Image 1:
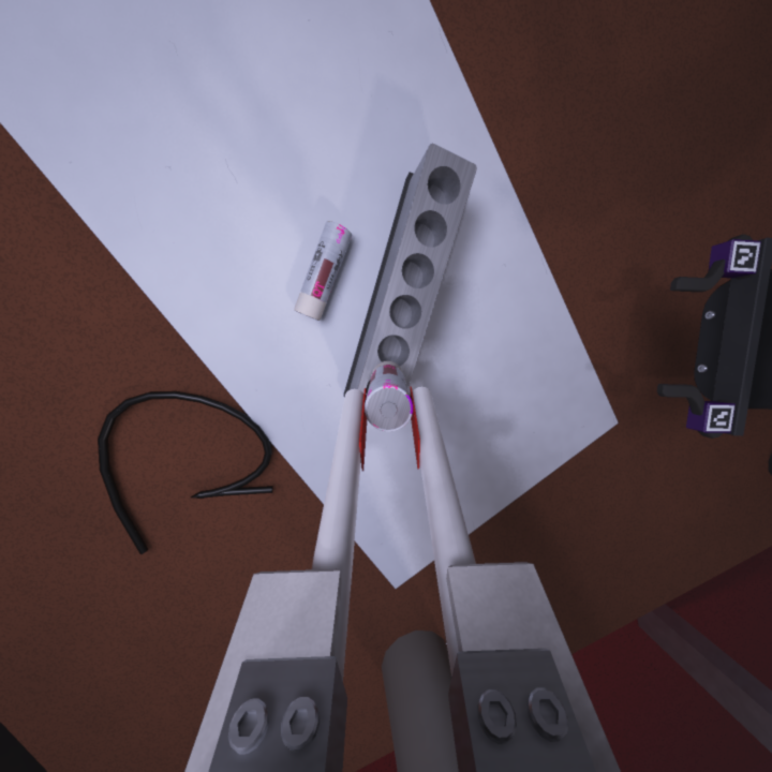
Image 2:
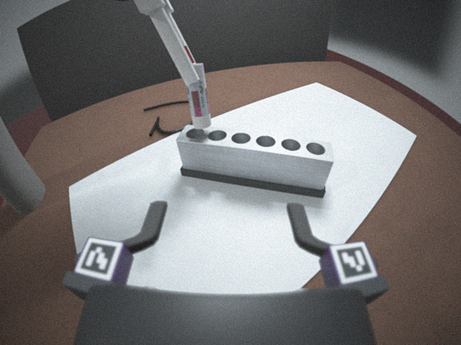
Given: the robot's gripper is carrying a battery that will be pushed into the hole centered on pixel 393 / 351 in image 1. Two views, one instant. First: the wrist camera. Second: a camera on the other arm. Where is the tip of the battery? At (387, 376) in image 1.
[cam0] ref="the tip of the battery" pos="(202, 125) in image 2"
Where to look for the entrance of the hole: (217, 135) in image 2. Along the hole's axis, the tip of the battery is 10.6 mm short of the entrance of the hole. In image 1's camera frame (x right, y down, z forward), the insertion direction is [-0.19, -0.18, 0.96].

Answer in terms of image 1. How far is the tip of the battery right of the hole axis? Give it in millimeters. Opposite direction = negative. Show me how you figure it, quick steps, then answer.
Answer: Tip at (387, 376), hole at (393, 351)
Gap along the axis ≈ 10.6 mm
Pushed straight in, it lands at (384, 374)
Its miss has a component of 8.9 px left
Scale that way ≈ 1.43 px/mm
Offset = 8.9 / 1.43 = 6.2 mm
Final answer: -6.2
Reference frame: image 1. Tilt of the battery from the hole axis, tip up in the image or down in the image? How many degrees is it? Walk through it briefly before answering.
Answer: Tip at (387, 376)
50 mm back along its center line: (388, 397)
If it were straight, that would be at (406, 392)
The difference has a component of 4.6 px down in the image
At about 1.97 px/mm, that's 4.6 / 1.97 = 2.3 mm
Its back end leans asin(2.3 / 50) = 3° that way, so its tip points up in the image
Final answer: 3 degrees up
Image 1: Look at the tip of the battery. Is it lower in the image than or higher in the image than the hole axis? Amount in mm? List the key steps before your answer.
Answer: Tip at (387, 376), hole at (393, 351)
Gap along the axis ≈ 10.6 mm
Pushed straight in, it lands at (384, 374)
Its miss has a component of 23.0 px down in the image
Scale that way ≈ 1.45 px/mm
Offset = 23.0 / 1.45 = 15.9 mm
Final answer: 15.9 mm lower
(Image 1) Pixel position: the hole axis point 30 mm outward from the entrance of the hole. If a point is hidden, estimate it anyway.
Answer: (404, 354)
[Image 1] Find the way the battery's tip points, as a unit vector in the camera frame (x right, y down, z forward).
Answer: [-0.01, -0.23, 0.97]
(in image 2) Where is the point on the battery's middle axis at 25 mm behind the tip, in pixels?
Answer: (199, 104)
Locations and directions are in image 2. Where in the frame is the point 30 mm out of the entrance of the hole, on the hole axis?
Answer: (214, 112)
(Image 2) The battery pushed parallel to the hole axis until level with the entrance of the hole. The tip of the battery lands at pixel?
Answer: (203, 133)
